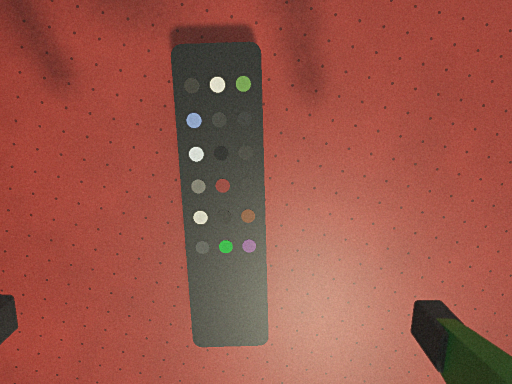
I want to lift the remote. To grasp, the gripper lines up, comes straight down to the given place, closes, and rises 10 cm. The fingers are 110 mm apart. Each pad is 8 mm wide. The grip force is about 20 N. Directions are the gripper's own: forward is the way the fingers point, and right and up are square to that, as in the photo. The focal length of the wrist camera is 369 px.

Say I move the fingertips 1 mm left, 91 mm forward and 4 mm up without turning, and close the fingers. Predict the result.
It's held firmly, and lifts cleanly.
